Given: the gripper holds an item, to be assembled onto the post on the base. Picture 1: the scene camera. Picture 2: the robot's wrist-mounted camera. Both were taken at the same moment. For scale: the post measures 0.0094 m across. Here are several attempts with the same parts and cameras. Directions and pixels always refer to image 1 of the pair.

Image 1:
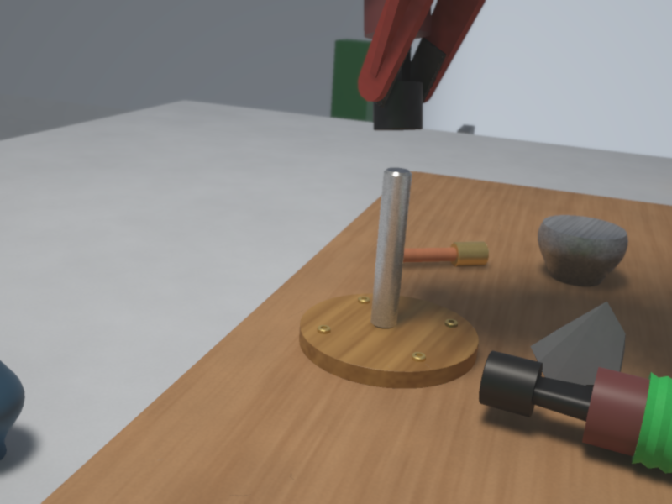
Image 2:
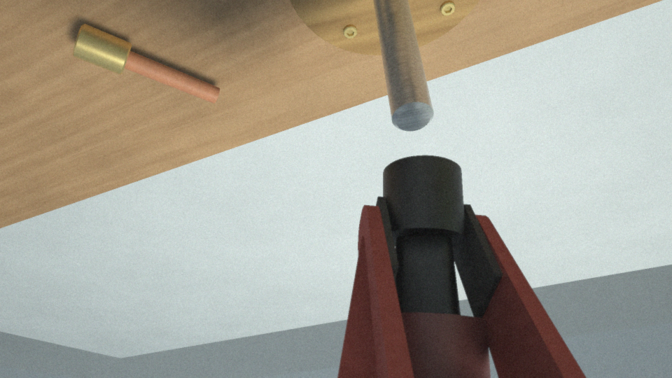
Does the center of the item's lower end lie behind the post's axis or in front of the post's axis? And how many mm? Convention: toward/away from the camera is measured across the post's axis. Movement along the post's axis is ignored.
Behind, 0.8 mm
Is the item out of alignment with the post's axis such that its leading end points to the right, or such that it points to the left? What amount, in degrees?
Right, 6°
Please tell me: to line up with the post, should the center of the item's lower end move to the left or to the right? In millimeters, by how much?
Right, 1.3 mm
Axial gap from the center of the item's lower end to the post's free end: 13.0 mm

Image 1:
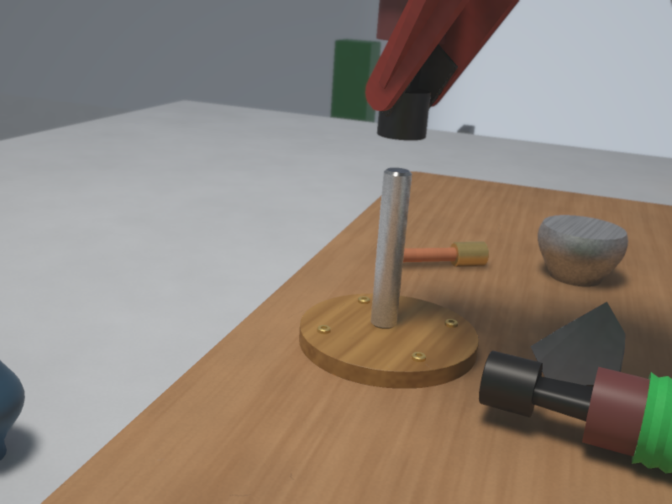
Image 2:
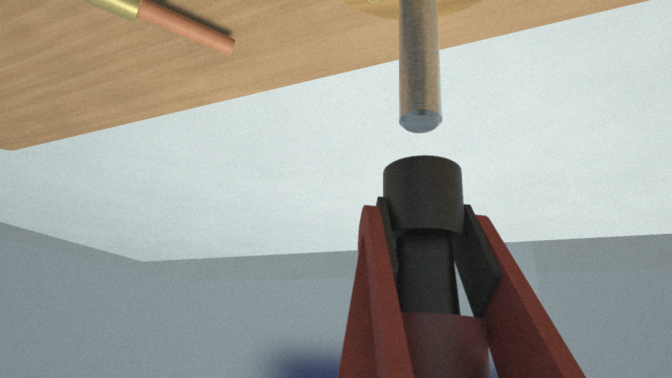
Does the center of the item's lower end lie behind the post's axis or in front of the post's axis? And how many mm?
0.0 mm
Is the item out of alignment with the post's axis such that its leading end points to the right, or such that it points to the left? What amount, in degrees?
0°
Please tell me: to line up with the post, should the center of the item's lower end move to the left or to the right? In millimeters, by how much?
0.0 mm
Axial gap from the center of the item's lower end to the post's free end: 11.3 mm

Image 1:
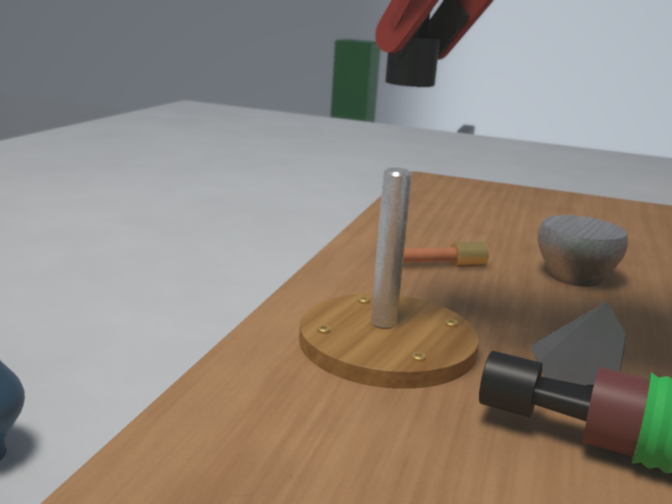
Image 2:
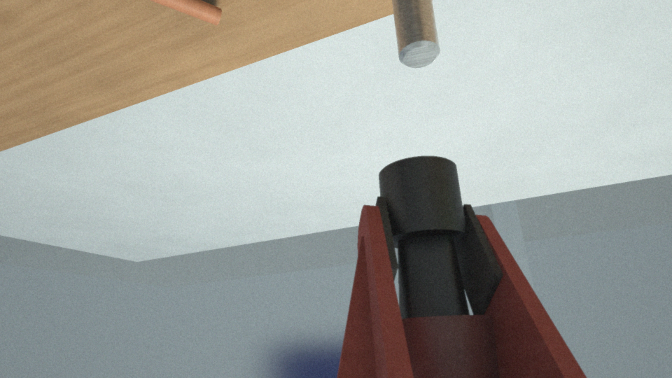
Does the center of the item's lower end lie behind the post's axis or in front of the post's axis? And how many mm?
Behind, 3.6 mm
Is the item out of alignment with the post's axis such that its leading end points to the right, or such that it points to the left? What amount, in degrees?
0°
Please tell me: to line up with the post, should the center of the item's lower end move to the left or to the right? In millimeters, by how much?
Left, 1.1 mm
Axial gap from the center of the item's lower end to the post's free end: 27.4 mm

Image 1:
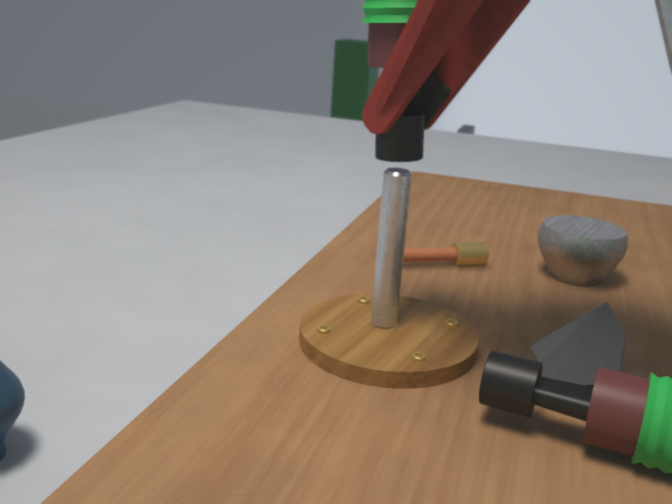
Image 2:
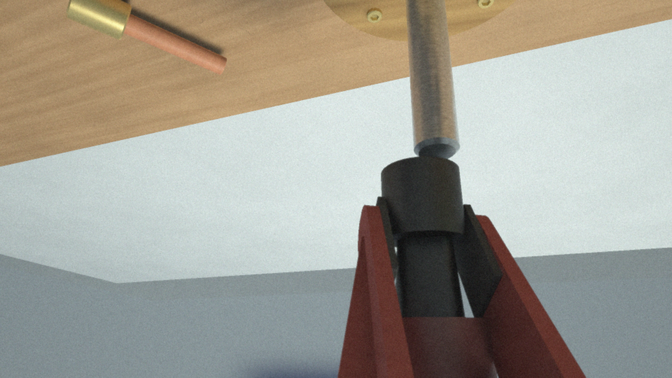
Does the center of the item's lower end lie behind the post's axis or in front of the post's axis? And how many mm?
Behind, 4.1 mm
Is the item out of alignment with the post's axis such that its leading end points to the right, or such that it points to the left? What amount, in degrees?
Right, 4°
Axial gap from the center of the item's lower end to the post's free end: 3.2 mm

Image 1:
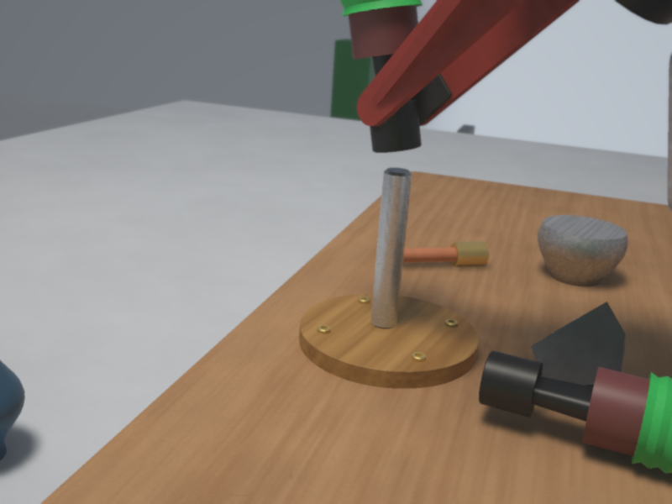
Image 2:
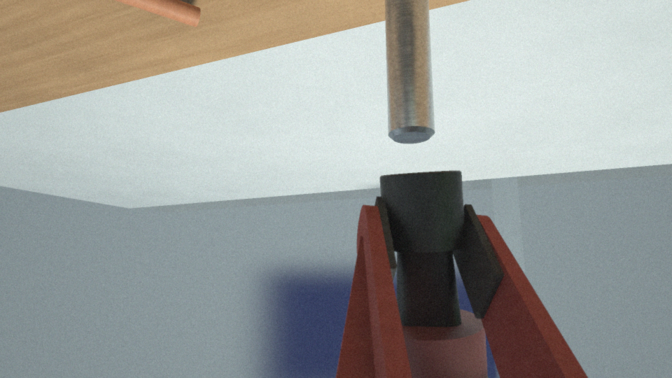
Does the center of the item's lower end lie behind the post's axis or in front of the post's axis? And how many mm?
In front, 1.0 mm
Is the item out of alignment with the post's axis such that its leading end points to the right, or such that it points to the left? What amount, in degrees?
Right, 11°
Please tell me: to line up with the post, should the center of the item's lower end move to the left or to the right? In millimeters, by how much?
Right, 1.0 mm
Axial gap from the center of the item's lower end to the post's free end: 7.2 mm

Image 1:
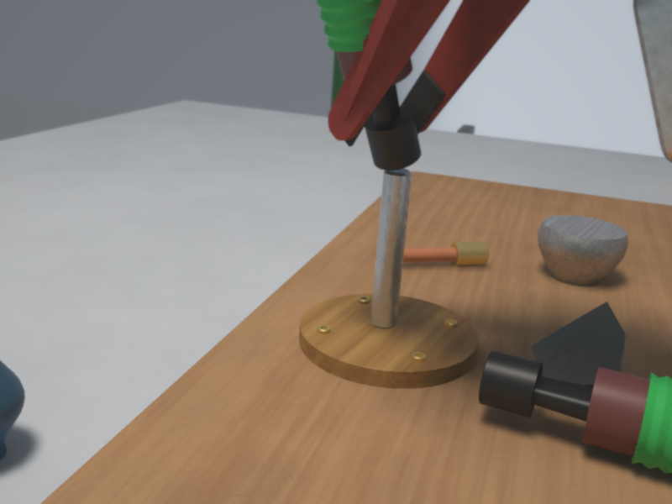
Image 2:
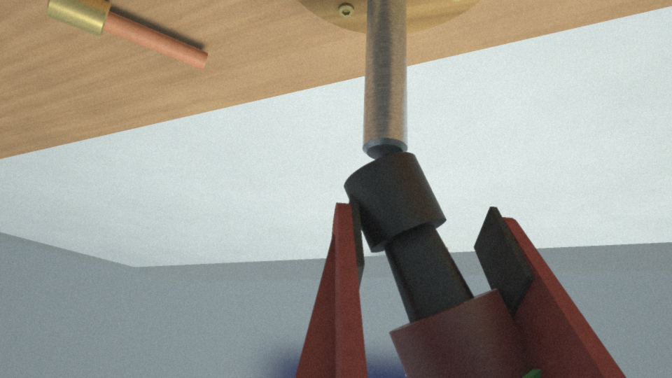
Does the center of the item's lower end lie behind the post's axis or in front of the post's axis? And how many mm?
Behind, 1.6 mm
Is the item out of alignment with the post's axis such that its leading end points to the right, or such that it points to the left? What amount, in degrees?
Right, 16°
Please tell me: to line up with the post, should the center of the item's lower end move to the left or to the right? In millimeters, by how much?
Right, 0.6 mm
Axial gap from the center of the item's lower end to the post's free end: 3.7 mm
